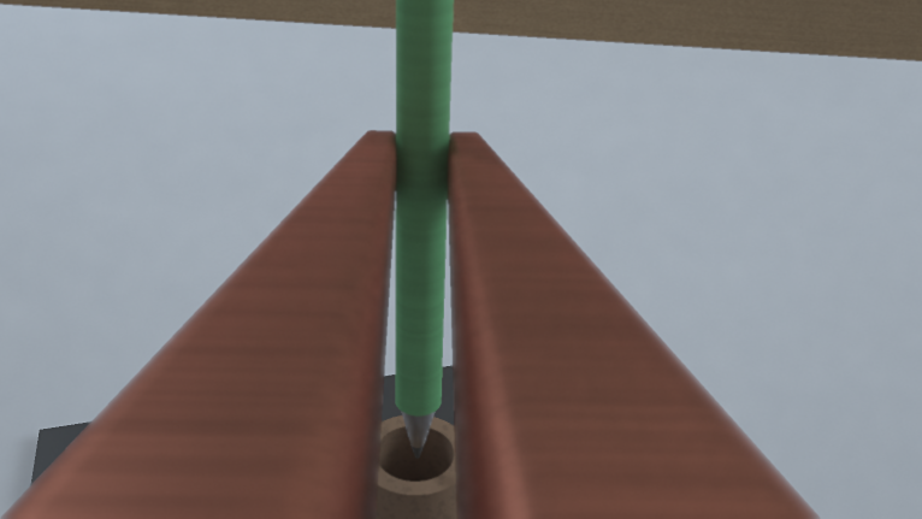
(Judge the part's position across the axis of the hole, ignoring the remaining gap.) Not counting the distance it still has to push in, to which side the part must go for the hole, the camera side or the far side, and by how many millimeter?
To the far side, 2 mm.
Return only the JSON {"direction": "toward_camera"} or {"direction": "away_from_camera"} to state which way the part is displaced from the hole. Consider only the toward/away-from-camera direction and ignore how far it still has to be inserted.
{"direction": "toward_camera"}
